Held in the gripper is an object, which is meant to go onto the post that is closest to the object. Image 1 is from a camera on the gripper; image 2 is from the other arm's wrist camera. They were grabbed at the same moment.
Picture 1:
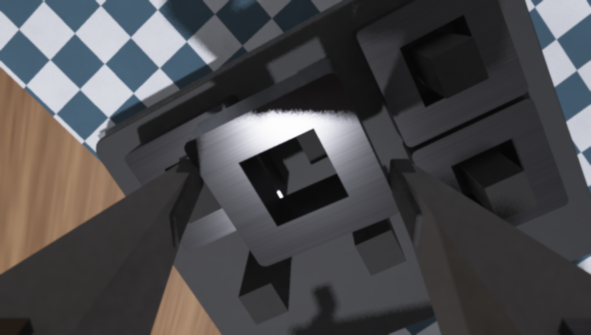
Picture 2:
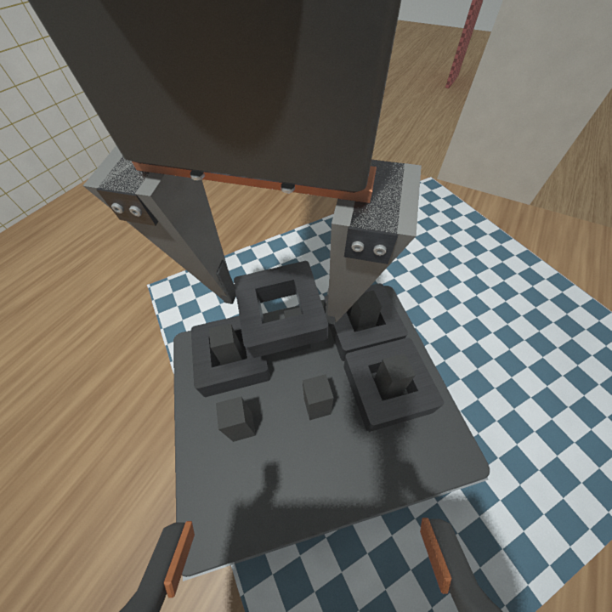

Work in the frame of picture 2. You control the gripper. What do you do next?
Swing the object's rear end 2° to the right and 6° further from the camera, pivoting on its leading end. Shift the object 10.5 mm to the right. Then guide it straight on.

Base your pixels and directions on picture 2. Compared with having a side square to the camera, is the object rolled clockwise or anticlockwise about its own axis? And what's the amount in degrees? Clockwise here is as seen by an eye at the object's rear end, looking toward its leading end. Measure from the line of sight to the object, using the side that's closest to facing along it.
clockwise, 1°

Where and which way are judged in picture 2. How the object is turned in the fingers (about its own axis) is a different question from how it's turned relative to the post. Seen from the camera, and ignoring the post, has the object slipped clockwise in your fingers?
No

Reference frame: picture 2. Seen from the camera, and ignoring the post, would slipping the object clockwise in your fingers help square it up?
Yes
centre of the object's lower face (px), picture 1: (295, 154)
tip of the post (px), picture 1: (320, 137)
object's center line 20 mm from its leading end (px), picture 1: (294, 178)
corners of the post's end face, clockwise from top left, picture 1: (291, 128), (330, 109), (348, 146), (311, 164)
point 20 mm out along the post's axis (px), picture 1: (322, 153)
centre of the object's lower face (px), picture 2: (282, 314)
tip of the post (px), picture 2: (296, 317)
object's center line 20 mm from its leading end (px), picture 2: (278, 301)
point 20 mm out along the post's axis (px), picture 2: (295, 302)
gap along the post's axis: 7.8 mm
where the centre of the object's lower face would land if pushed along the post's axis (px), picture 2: (283, 320)
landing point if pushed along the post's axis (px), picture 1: (296, 148)

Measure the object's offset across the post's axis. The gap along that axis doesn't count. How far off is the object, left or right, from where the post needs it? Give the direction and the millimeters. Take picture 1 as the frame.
9.6 mm left

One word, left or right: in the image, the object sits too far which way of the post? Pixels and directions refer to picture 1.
left
